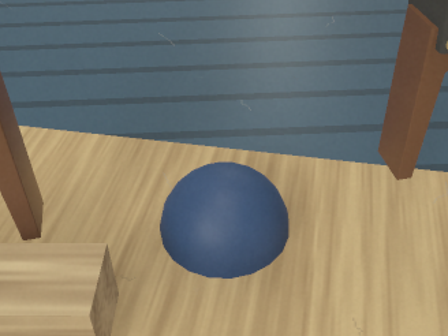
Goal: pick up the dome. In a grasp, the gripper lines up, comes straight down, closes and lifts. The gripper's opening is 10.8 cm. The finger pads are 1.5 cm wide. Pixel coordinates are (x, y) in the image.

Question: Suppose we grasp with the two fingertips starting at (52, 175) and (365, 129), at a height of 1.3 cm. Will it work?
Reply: No.
